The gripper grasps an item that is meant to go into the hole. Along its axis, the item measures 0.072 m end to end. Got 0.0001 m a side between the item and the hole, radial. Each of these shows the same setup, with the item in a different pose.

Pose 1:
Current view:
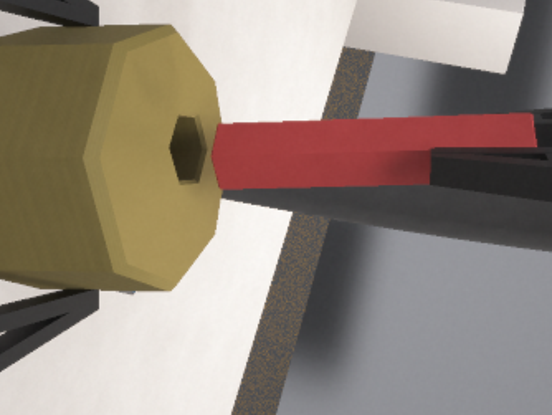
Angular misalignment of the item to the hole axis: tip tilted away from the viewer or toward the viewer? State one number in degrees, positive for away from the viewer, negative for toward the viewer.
-1.3
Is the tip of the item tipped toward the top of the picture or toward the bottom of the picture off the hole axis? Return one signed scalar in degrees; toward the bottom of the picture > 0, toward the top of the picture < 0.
1.6
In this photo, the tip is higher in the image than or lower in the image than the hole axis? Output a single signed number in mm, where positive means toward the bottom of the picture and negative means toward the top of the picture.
2.0
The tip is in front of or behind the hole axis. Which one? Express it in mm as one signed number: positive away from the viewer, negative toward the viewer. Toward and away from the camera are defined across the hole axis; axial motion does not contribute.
-0.3
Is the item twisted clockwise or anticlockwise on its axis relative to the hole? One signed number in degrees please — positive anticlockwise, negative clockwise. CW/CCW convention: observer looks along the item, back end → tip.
-0.1

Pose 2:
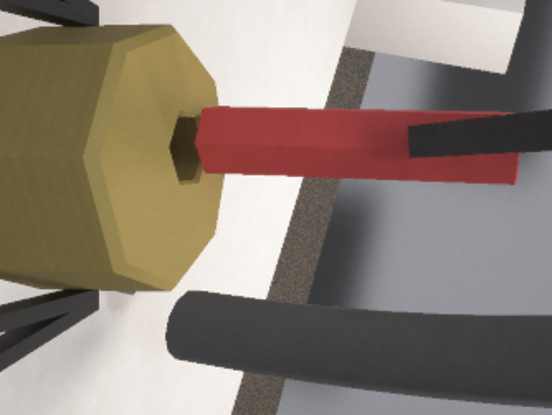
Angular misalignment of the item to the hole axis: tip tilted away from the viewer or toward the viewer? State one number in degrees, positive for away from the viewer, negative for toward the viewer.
1.7
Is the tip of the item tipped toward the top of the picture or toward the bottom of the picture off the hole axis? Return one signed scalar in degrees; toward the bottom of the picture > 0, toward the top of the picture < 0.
-1.8
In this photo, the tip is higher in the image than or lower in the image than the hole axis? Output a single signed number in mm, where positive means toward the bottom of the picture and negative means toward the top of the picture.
-2.2
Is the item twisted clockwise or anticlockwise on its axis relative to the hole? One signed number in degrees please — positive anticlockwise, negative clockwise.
8.2

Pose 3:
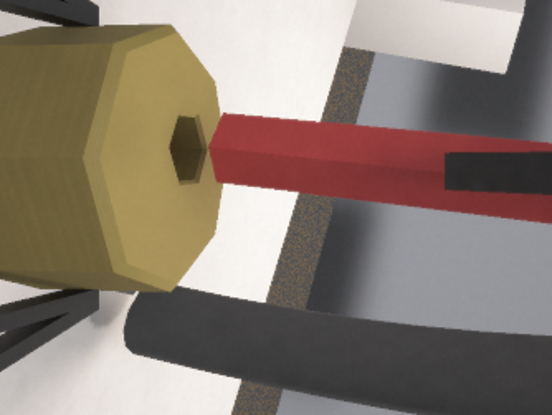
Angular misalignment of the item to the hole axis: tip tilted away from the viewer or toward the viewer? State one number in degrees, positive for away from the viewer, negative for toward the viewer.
7.6
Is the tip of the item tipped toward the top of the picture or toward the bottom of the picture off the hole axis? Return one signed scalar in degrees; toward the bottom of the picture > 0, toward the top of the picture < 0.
-5.7
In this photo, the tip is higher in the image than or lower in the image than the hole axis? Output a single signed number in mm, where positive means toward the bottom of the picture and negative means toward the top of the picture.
-0.1
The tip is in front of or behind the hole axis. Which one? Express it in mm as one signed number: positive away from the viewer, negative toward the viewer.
-7.6
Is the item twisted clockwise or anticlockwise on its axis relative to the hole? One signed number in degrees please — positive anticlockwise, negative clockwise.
-0.1

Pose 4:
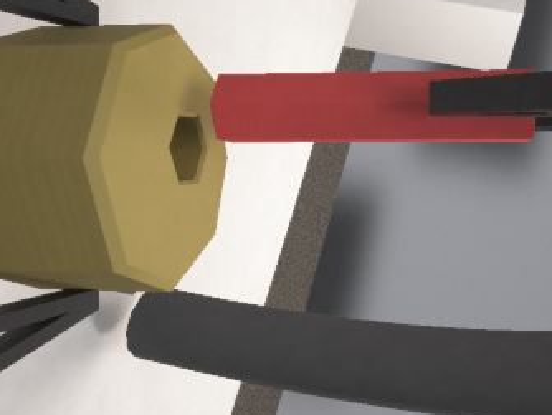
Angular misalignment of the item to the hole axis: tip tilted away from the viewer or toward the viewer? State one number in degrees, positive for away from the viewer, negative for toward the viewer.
0.0
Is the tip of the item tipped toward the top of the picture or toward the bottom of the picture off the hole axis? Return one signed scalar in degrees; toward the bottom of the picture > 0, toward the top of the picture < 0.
0.0
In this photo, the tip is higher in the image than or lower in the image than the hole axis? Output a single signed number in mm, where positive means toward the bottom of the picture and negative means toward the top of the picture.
-9.3
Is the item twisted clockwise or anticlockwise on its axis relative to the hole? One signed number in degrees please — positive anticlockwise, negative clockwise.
-3.0

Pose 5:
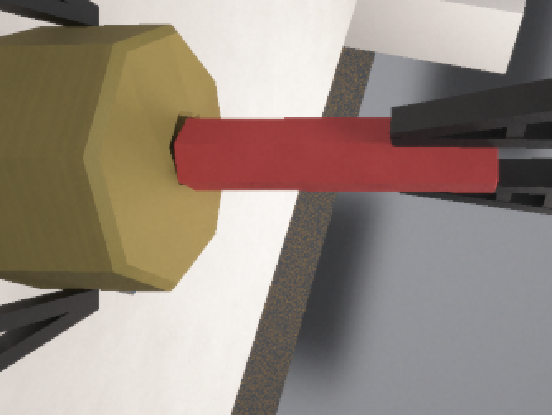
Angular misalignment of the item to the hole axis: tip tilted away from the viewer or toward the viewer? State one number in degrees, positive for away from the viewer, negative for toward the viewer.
0.0
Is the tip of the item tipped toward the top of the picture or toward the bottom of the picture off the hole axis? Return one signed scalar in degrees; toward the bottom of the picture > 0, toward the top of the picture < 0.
0.0
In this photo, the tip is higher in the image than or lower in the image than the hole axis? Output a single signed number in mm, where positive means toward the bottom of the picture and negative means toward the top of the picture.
1.7
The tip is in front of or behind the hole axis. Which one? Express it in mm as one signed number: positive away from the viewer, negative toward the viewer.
-1.4
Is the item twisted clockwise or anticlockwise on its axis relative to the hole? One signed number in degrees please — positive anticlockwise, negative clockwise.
-16.8

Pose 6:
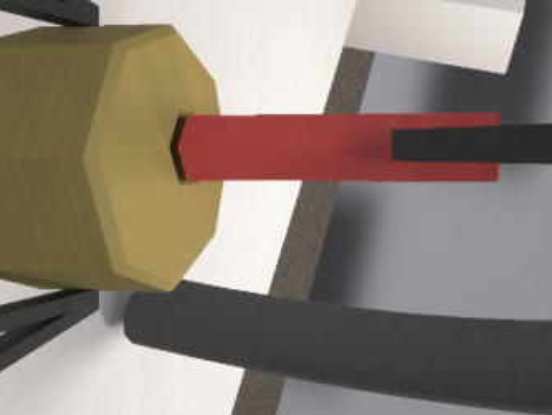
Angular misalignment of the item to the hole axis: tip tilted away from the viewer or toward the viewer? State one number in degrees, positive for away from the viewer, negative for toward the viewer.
0.0
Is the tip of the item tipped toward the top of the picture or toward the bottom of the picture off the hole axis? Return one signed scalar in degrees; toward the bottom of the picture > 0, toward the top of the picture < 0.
0.0
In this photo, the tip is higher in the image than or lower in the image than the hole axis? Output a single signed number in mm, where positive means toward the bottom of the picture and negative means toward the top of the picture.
0.0
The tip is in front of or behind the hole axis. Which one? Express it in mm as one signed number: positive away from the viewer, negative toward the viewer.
0.0
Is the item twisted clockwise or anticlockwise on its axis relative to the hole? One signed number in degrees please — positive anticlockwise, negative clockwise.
0.0

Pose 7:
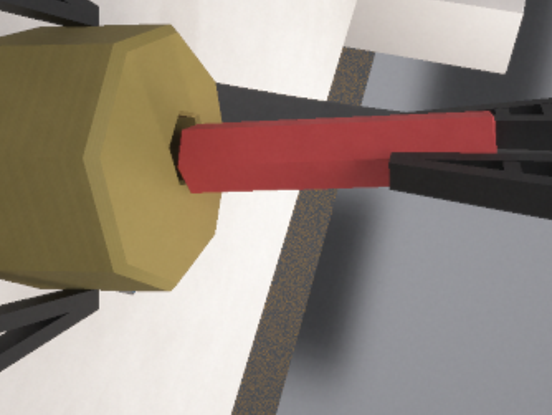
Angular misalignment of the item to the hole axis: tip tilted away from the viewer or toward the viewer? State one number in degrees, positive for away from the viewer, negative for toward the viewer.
-0.4
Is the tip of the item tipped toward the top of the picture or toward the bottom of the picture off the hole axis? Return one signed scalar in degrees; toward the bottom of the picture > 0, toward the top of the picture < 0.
2.1
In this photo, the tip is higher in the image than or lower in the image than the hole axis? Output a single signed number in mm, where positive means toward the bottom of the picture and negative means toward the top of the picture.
2.4
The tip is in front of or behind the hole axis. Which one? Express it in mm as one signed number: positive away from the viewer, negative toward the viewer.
0.9
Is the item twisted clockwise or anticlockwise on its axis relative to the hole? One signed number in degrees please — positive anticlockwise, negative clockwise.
12.8

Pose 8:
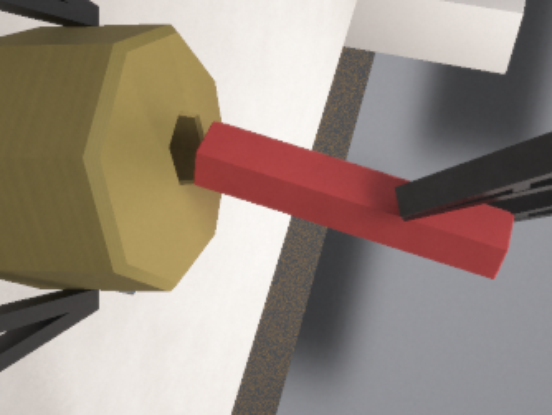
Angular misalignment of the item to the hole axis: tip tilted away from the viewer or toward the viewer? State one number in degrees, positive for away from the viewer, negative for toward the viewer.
-3.2
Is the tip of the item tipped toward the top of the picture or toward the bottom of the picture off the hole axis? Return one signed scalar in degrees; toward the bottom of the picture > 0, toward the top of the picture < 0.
-17.3
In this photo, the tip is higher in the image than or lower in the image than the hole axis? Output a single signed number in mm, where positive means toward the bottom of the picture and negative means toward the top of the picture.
1.1
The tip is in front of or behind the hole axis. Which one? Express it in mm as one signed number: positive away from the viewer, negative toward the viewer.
-2.0
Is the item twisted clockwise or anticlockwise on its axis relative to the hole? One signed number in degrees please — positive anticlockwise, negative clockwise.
-0.8
